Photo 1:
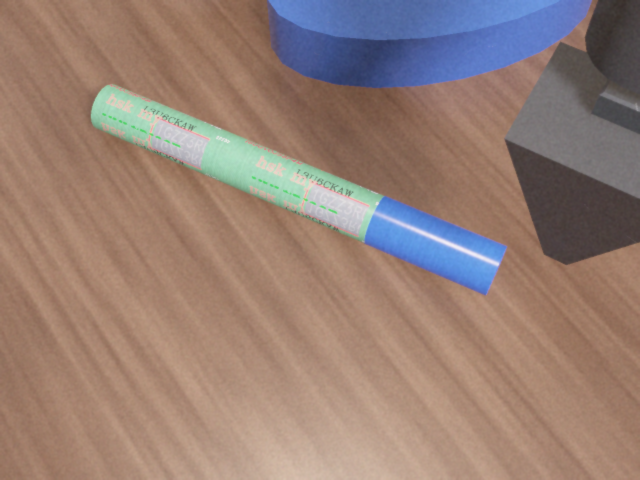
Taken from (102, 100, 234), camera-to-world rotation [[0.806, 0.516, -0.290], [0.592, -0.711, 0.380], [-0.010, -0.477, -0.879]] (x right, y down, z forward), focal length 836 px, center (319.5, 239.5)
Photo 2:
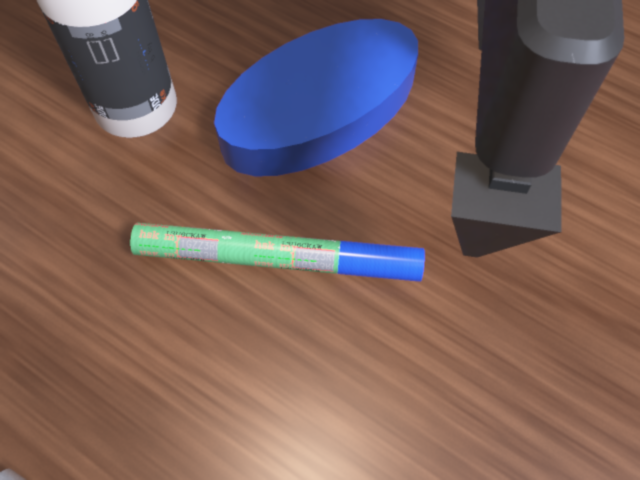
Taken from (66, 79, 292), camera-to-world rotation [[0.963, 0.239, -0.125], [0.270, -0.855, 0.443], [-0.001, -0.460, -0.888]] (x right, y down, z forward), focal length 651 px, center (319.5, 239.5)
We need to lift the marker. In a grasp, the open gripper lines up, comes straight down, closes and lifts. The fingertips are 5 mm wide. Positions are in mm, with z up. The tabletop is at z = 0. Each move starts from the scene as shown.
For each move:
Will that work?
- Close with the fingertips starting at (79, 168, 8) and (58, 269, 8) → Yes
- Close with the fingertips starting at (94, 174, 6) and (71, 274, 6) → No
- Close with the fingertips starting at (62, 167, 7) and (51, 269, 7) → Yes
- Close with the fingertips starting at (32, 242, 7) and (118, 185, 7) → No
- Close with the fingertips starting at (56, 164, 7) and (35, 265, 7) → Yes
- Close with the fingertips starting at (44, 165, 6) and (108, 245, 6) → No
